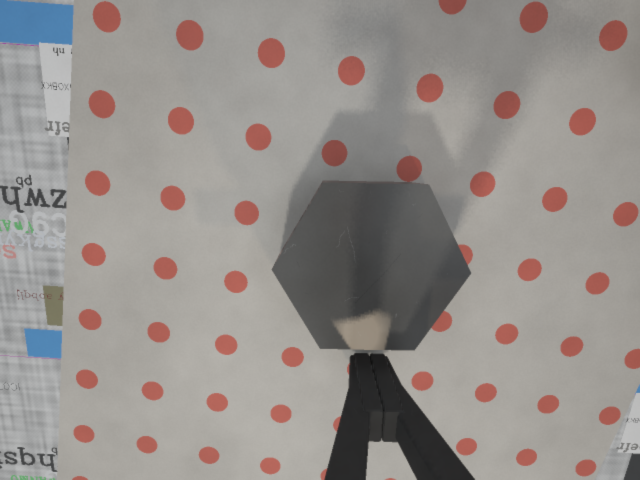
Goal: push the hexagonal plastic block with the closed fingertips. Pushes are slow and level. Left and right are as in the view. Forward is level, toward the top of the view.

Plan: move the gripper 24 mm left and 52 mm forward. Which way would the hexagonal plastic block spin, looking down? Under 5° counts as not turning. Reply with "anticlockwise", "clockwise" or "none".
clockwise

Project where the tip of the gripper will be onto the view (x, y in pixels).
[321, 266]
